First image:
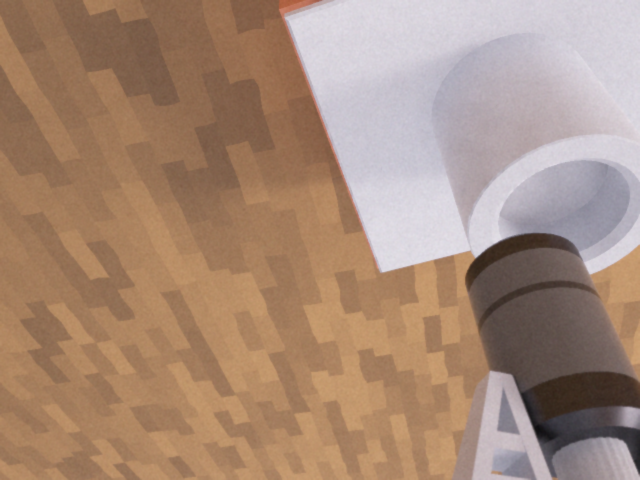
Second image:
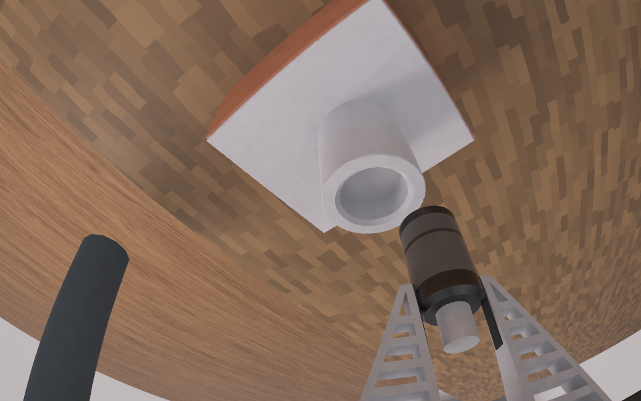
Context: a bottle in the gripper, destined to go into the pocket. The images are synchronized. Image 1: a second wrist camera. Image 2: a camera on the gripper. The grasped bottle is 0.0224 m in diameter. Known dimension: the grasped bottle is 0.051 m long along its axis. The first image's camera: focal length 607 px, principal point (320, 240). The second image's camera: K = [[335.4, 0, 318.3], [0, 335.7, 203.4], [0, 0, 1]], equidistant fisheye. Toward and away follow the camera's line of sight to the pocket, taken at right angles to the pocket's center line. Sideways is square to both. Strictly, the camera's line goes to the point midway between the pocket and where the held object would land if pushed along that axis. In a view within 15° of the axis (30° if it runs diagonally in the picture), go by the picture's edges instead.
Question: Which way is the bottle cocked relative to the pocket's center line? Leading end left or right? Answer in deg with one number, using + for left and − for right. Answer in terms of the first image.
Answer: -1

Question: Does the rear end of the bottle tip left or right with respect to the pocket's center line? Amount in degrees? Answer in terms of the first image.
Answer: 1° left

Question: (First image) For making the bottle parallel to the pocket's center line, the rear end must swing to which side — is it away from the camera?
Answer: no

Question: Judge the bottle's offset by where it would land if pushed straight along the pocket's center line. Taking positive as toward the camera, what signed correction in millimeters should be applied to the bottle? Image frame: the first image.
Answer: -12 mm

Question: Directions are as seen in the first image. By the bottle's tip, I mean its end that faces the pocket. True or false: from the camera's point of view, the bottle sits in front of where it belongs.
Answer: True
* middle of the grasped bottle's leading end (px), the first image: (518, 264)
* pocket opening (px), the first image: (565, 218)
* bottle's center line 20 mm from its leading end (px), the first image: (550, 349)
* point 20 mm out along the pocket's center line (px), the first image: (598, 282)
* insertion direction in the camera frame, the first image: [-0.04, -0.68, 0.73]
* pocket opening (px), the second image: (374, 198)
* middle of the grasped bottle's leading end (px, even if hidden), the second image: (426, 224)
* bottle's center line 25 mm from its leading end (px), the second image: (442, 275)
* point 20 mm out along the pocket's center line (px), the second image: (383, 233)
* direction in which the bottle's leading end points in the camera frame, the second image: [0.00, -0.64, 0.77]
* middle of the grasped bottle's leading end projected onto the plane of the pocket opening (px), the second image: (415, 193)
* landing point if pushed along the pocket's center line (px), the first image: (496, 206)
